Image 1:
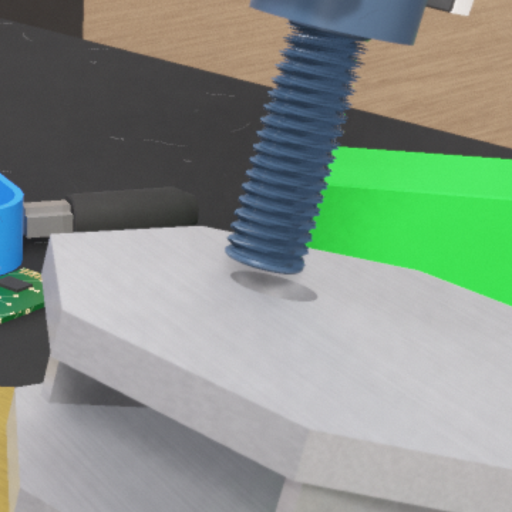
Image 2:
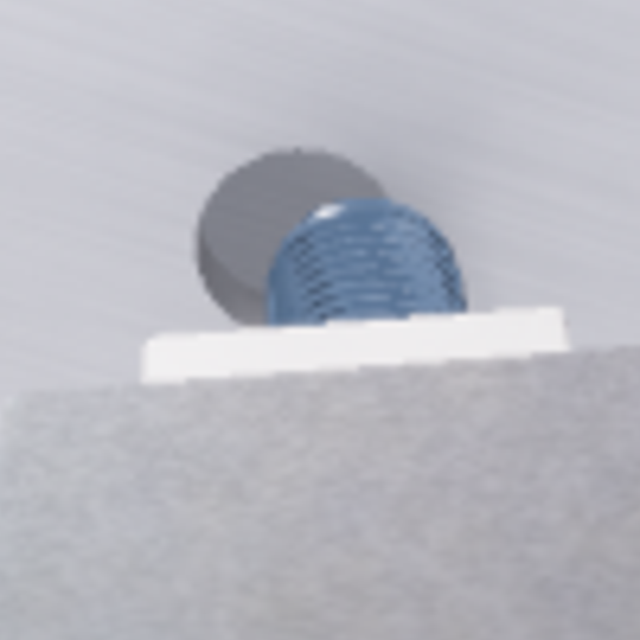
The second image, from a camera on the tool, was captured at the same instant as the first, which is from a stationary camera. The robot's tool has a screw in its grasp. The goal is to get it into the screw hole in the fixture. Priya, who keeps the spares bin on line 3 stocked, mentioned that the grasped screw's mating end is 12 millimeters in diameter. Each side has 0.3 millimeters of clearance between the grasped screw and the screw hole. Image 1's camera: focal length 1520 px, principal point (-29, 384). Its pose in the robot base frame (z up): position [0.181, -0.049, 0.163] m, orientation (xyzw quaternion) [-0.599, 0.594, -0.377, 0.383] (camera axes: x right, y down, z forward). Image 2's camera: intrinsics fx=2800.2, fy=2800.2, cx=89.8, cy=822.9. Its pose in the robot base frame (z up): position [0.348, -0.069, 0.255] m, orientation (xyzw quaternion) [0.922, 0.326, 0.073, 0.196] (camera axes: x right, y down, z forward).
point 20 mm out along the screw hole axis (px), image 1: (313, 148)
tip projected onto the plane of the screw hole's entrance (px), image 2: (362, 268)
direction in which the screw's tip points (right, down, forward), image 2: [0.05, -0.61, 0.79]
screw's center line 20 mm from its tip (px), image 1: (301, 126)
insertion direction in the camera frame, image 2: [0.06, -0.59, 0.80]

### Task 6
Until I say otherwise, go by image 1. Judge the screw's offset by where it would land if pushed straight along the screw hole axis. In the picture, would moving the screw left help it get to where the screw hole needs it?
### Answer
No

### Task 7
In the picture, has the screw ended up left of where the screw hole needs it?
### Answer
Yes
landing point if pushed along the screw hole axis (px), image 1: (258, 276)
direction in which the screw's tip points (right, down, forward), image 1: [-0.21, 0.92, 0.32]
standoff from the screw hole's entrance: 2.1 mm

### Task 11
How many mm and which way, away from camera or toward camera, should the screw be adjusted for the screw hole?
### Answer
3.5 mm toward the camera.

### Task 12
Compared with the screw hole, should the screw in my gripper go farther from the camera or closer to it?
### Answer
It should go closer to the camera.
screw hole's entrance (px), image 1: (274, 285)
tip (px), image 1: (262, 262)
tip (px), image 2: (363, 283)
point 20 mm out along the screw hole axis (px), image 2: (298, 400)
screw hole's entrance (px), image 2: (297, 246)

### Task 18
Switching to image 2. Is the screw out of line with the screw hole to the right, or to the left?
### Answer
right

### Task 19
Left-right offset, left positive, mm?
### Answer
-3.9 mm

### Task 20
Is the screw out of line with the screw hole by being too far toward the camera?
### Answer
No
